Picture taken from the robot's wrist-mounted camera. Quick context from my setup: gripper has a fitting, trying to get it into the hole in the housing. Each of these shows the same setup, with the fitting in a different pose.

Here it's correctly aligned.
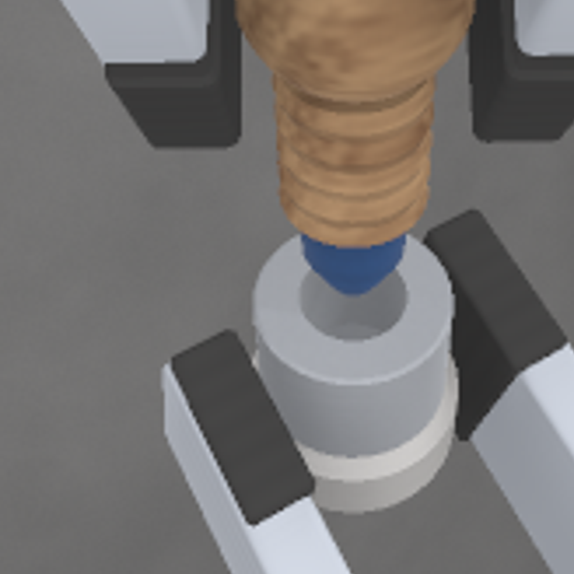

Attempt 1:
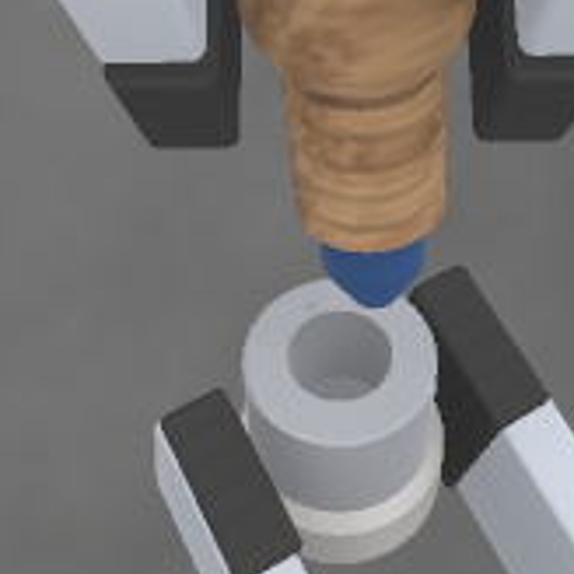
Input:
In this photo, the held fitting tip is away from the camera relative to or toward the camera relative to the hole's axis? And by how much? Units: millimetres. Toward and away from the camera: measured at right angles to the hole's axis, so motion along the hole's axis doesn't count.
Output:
0.5 mm away

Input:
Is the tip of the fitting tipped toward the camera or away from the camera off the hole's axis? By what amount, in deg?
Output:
3° toward

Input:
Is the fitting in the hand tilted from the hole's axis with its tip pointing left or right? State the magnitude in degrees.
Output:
3° right
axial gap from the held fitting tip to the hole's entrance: 10.4 mm
